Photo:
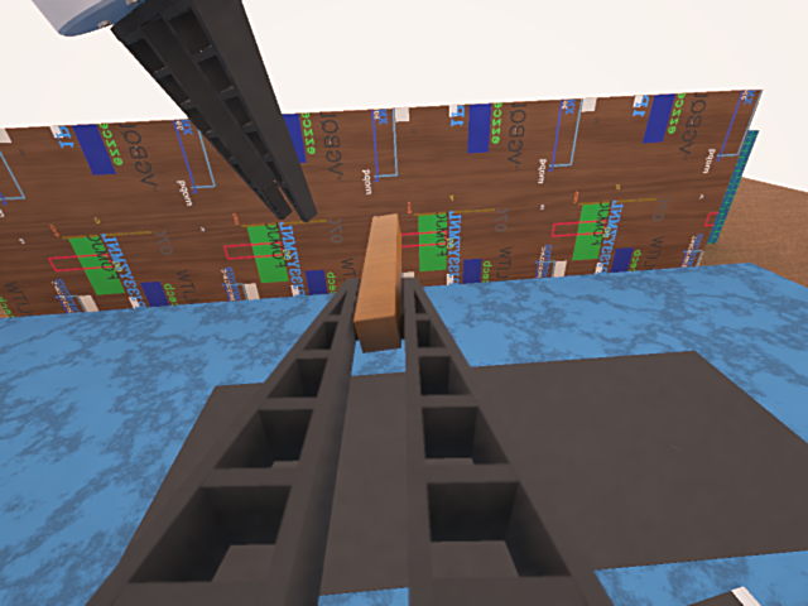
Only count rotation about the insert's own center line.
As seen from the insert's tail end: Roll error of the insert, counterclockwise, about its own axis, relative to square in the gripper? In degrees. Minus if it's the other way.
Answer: 8
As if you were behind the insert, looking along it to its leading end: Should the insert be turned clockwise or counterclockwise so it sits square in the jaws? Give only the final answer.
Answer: Clockwise
